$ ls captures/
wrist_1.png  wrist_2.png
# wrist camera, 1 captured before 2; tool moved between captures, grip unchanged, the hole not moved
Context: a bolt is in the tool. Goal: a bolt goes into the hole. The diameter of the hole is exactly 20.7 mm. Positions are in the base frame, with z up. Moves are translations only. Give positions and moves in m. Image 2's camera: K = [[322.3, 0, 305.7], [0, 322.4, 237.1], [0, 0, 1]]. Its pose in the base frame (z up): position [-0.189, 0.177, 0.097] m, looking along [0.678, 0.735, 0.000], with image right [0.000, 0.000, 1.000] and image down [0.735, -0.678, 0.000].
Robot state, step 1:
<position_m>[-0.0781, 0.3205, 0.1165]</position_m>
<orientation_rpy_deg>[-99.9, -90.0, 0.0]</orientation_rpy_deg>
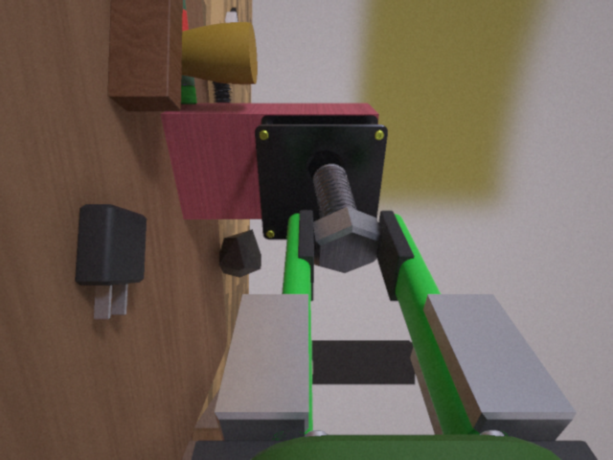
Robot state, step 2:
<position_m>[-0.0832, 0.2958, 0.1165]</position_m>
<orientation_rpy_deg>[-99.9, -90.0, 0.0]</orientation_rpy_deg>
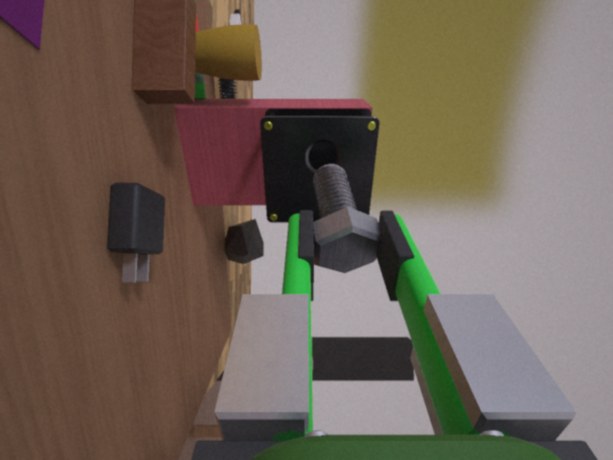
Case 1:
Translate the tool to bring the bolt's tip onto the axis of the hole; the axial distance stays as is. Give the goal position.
[-0.0833, 0.2958, 0.1146]
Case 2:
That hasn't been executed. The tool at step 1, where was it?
[-0.0781, 0.3205, 0.1165]
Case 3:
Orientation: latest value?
[-99.9, -90.0, 0.0]
